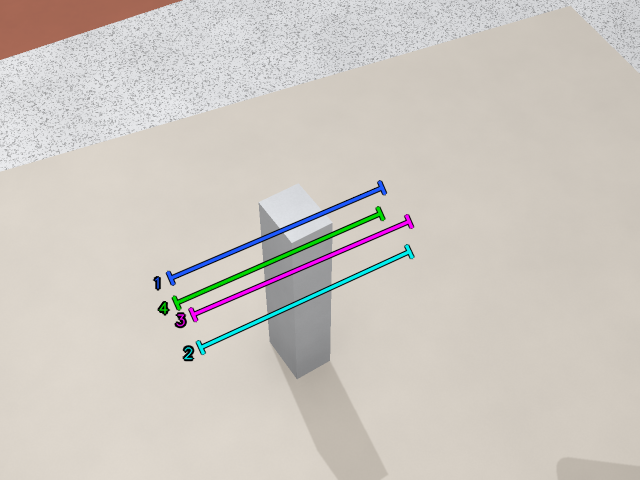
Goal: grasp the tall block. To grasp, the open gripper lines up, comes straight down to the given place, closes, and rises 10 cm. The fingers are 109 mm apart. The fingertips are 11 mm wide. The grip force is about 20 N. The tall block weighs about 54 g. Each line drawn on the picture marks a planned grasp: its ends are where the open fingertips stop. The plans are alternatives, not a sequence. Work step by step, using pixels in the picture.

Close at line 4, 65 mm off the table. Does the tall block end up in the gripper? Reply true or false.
Open fingertips: (176, 303) and (380, 213)
Way in: clear.
The fingers overlap it by 46 mm from their tips.
Width at the pads: 19 mm
Once gripped, the pads press on it head-on.
Weight: about 54 g
Center of mass: (297, 288), 13 mm horizontally from the middle of where it's gripped
The pads can hold that.
Answer: true

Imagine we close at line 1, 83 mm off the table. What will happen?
Open fingertips: (170, 278) and (382, 187)
Way in: clear.
The fingers overlap it by 27 mm from their tips.
Width at the pads: 19 mm
Once gripped, the pads press on it head-on.
Weight: about 54 g
Center of mass: (297, 288), 13 mm horizontally from the middle of where it's gripped
The pads can hold that.
Answer: It's held firmly, and lifts cleanly.
